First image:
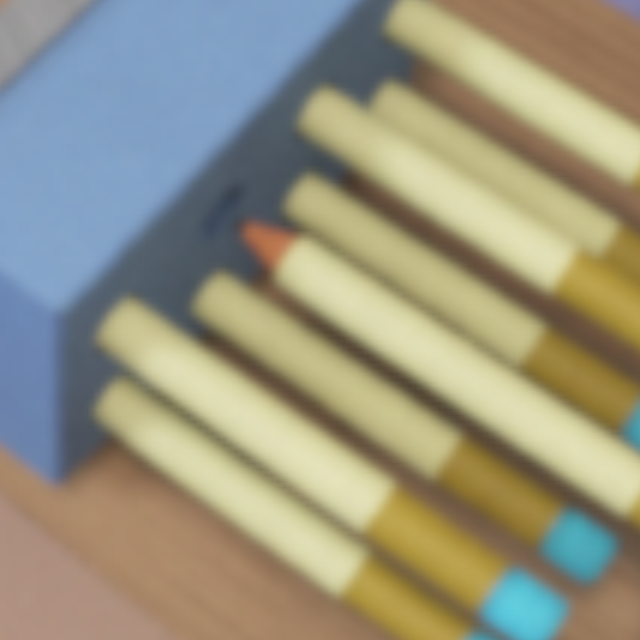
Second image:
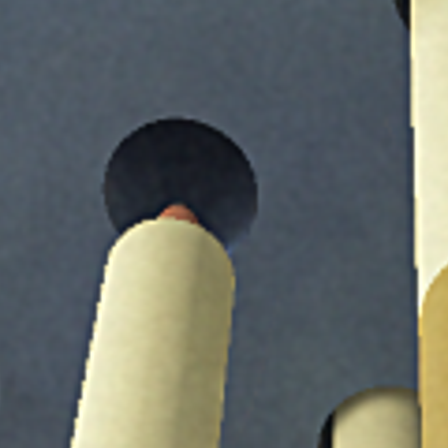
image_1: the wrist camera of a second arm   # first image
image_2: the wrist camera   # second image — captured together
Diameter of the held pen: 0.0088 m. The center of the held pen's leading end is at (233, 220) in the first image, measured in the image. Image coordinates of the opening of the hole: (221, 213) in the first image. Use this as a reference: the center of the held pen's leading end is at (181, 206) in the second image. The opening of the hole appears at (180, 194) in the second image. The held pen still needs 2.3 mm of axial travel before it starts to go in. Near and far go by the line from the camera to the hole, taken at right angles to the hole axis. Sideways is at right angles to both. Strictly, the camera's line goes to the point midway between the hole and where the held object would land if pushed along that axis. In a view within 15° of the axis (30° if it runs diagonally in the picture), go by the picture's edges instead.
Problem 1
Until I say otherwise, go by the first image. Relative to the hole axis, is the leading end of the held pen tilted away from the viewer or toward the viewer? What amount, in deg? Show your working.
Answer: If it were straight, the held pen would be seen about 74° from end-on
It's seen about 74° from end-on
Its back end leans 74 - 74 = 0°
=> 0°

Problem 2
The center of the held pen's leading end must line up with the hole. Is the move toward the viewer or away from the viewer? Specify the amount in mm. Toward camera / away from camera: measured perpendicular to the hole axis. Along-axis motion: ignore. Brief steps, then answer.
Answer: The first image: leading end at (233, 220), hole at (221, 213)
The second image: leading end at (181, 206), hole at (180, 194)
Let g be the gap along the axis, d the offset away from the first image's camera, and s the offset downward in the first image
s ≈ -0.2 mm
In the first image it looks 2.2 mm out along the axis: 0.96 g + 0.28 d = 2.2
In the second image it looks 0.1 mm across the axis (right is positive): 0.97 d - 0.24 s = 0.1
Solving: g = 2.3 mm, d = 0.1 mm
=> toward, 0.1 mm

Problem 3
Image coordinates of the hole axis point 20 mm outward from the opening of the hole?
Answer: (321, 281)

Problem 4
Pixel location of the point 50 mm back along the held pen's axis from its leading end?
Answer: (491, 392)

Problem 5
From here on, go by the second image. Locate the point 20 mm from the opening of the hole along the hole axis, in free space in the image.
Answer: (161, 323)

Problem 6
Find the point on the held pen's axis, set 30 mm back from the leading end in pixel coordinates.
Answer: (151, 413)

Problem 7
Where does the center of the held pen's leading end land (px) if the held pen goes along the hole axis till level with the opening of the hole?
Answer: (183, 193)

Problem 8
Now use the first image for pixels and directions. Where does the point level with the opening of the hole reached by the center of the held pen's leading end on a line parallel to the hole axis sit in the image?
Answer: (222, 212)
